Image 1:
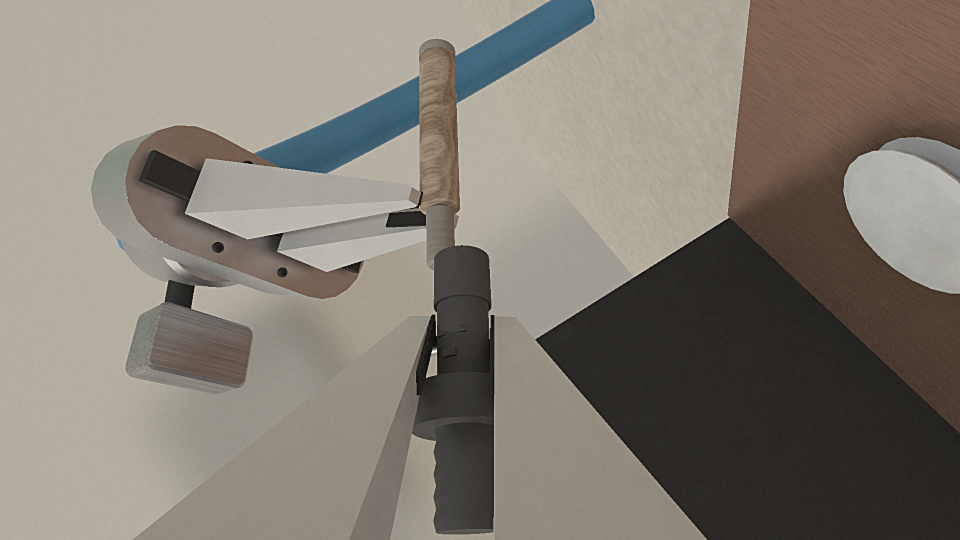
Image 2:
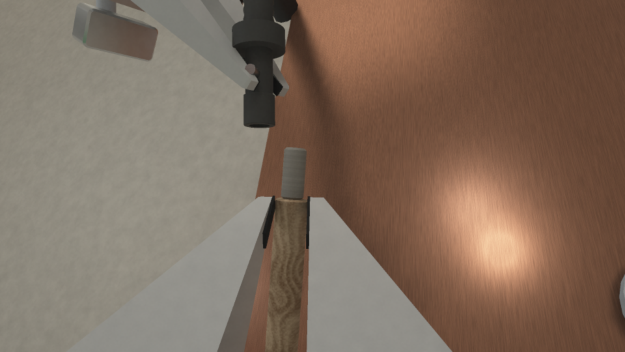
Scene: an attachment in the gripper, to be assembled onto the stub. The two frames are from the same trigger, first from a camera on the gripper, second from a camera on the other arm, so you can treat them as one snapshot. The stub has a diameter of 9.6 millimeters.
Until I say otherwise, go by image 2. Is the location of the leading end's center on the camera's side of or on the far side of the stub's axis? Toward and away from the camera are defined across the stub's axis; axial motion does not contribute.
far side

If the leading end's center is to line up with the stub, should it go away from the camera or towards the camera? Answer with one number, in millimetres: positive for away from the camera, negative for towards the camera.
-26

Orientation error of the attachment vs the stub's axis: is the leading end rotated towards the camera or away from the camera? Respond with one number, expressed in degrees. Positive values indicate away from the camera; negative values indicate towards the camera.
-4

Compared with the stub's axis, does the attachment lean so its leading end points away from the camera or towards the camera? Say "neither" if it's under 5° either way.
neither

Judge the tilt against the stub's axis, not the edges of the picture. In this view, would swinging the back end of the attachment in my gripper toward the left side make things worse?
Yes

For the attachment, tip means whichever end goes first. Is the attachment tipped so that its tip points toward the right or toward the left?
Its tip points toward the right.
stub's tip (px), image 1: (441, 267)
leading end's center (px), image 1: (461, 258)
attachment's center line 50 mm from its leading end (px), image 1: (465, 442)
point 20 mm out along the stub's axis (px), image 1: (442, 324)
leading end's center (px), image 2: (259, 125)
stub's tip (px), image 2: (295, 148)
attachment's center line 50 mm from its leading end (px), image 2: (258, 25)
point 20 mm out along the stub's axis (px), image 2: (299, 101)
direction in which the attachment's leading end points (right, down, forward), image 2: [0.01, 1.00, -0.04]
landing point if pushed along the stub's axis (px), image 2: (258, 147)
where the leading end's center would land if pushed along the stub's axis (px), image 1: (460, 224)

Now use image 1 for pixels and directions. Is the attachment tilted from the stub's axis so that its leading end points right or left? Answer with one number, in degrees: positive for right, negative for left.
1
